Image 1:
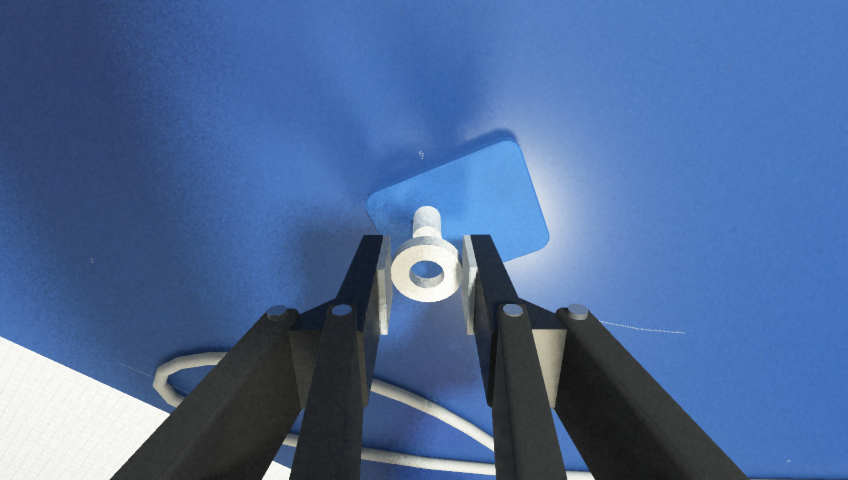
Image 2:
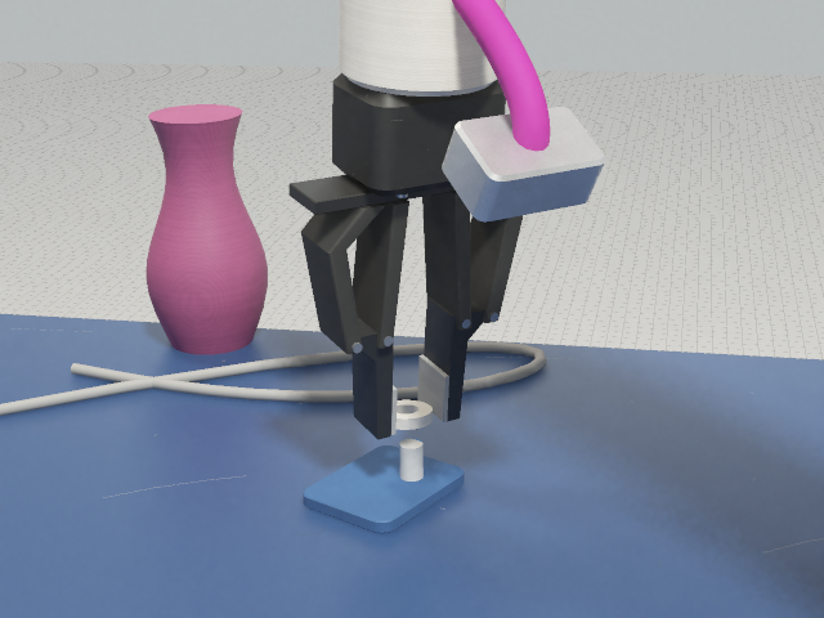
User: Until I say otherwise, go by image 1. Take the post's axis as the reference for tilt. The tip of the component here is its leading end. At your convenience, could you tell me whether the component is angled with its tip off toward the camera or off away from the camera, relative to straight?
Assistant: Toward

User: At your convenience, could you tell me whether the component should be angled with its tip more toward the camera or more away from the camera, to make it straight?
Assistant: Away

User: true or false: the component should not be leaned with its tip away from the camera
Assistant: false

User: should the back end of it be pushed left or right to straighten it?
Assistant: right

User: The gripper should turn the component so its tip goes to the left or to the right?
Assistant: So the tip goes to the left.

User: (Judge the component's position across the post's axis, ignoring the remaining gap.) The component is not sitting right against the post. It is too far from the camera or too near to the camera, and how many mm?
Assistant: Too far from the camera, by 4.7 mm.

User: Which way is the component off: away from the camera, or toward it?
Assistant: away

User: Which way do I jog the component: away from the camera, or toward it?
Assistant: toward
